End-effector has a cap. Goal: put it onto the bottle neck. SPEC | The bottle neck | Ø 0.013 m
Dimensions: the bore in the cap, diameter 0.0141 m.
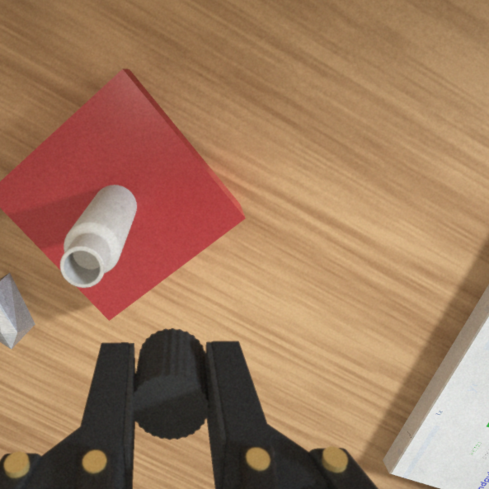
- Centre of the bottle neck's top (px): (82, 267)
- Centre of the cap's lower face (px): (172, 357)
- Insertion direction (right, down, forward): [0.05, -0.31, 0.95]
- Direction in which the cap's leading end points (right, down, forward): [0.05, -0.32, 0.95]
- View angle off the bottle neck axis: 27°
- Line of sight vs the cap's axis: 34°
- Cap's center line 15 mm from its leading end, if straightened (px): (170, 391)
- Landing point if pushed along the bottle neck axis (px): (173, 344)
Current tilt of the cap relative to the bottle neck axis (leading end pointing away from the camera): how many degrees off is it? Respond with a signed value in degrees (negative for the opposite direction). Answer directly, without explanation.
0
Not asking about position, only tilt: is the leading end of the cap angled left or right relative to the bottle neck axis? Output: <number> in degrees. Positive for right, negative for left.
0
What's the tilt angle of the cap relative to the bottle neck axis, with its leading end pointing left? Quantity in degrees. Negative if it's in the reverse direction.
0
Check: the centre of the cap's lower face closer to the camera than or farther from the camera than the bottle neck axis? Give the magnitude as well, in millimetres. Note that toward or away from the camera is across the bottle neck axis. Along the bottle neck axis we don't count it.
17 mm farther
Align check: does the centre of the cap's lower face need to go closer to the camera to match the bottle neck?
Yes
